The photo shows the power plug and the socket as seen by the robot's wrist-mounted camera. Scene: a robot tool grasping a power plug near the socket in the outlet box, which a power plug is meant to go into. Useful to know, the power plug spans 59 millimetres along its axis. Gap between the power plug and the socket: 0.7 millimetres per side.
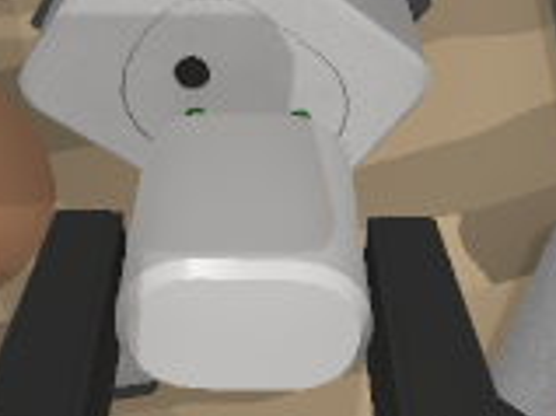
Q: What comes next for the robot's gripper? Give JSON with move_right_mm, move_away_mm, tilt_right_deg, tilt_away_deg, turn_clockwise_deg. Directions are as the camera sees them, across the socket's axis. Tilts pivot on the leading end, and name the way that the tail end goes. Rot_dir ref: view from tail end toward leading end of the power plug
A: {"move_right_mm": -2.4, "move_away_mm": -2.7, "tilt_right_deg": 0, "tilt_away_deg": 0, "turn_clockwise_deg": 35}

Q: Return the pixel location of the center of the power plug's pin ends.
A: (248,117)

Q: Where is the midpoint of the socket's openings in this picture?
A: (235,101)

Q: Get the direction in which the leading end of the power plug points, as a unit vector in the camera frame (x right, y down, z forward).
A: [0.00, -0.63, 0.78]

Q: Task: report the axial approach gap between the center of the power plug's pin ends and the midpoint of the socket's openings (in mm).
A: 1

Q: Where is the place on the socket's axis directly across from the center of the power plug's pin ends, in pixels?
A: (235,104)

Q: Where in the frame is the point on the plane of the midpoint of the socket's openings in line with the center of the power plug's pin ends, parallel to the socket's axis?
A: (248,115)
